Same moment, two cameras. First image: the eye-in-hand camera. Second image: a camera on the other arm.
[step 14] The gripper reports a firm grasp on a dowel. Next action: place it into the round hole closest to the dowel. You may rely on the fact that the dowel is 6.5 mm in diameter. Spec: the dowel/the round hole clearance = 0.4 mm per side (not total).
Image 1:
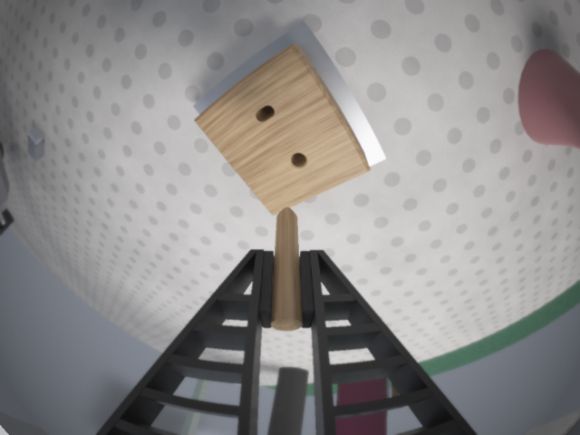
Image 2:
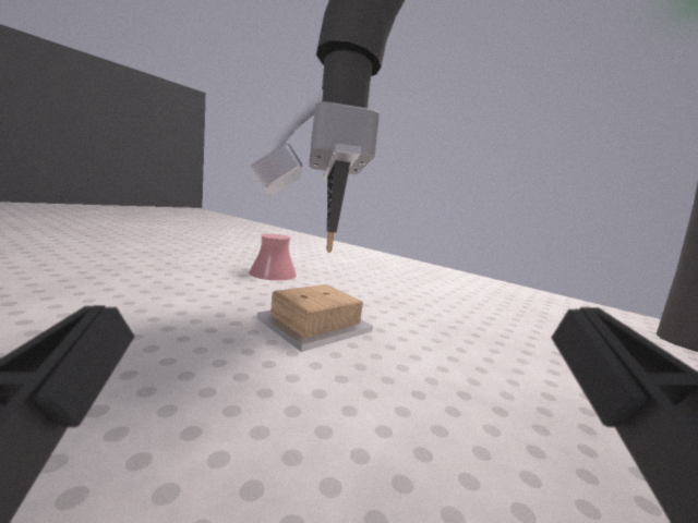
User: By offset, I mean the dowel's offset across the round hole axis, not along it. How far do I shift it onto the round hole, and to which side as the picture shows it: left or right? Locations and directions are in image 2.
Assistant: 1.9 mm to the right
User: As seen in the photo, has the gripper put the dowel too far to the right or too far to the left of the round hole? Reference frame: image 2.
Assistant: It has put it too far to the left.
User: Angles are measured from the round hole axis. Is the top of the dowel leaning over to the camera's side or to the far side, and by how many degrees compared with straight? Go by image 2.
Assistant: To the far side, 8 degrees.
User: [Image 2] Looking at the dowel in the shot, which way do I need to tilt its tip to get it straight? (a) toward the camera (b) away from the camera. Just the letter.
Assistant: b
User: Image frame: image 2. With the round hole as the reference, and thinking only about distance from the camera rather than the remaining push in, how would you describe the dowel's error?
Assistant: Further from the camera than the target
